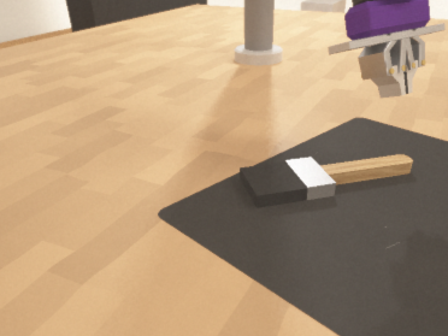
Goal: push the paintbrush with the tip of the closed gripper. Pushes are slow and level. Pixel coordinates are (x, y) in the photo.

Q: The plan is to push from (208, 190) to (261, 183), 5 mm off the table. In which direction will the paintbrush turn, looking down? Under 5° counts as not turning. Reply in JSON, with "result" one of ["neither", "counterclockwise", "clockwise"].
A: {"result": "neither"}
